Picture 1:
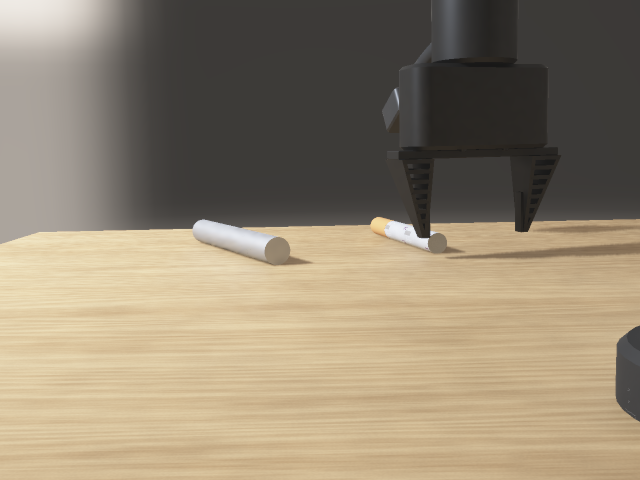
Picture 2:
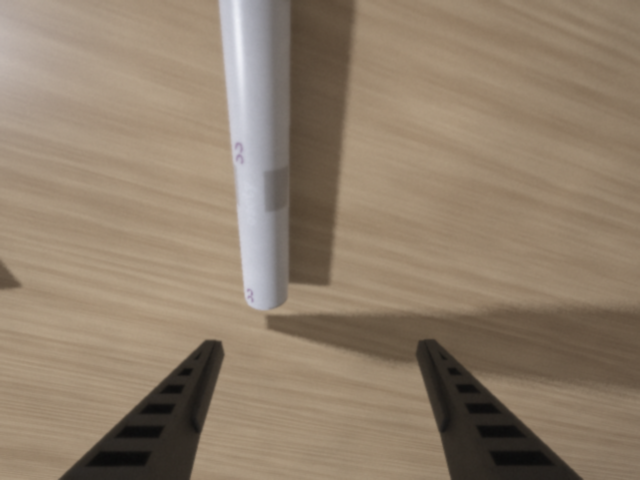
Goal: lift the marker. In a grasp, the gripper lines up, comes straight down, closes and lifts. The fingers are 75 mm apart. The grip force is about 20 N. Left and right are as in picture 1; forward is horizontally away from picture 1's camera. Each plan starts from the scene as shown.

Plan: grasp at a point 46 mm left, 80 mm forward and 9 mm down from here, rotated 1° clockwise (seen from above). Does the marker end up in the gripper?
Yes.

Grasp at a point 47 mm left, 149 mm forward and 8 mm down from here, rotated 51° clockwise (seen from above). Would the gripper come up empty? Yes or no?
Yes

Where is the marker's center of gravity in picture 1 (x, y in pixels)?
(404, 233)

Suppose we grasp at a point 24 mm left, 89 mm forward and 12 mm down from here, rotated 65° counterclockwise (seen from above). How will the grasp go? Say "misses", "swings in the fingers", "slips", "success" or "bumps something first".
bumps something first

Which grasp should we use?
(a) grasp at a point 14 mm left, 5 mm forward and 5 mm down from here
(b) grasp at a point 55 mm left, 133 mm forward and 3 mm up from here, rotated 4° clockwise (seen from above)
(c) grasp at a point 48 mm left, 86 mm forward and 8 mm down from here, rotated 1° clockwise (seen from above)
(c)

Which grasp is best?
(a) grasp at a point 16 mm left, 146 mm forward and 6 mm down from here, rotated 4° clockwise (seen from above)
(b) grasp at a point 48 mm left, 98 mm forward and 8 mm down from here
(b)

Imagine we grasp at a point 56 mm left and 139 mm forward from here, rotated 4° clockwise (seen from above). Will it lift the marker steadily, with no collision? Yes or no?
No

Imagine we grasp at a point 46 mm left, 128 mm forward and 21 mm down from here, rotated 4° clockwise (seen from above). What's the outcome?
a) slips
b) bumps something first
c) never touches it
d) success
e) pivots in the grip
b

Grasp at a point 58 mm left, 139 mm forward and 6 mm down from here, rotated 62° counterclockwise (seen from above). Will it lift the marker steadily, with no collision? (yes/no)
no

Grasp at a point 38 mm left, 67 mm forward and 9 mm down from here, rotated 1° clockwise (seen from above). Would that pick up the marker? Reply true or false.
true
